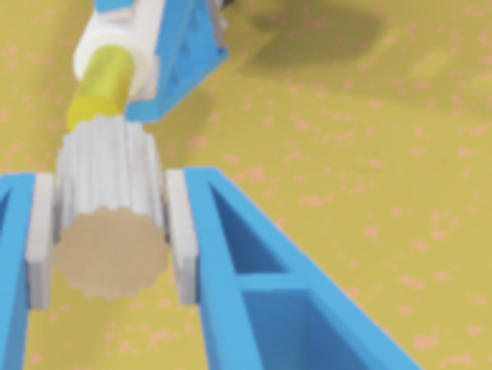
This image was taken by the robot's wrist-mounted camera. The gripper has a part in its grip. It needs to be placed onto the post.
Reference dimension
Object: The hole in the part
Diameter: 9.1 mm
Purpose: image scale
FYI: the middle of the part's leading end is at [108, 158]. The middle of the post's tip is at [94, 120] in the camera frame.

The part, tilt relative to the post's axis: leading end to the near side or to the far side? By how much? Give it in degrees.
Near side, 6 degrees

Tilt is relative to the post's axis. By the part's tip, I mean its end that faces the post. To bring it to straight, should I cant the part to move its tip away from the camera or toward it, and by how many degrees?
Tip away from the camera, 6°

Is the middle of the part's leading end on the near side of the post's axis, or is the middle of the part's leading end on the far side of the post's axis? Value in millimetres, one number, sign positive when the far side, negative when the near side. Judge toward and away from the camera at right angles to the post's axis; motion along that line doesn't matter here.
-3

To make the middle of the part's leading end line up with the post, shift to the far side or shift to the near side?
Far side
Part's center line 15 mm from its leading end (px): [111, 226]
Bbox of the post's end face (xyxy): [66, 94, 121, 145]
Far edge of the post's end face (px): [86, 144]
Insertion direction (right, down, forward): [0.10, -0.26, 0.96]
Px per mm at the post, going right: 6.3
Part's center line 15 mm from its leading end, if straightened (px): [94, 211]
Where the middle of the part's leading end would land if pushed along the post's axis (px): [121, 111]
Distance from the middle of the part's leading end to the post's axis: 5 mm
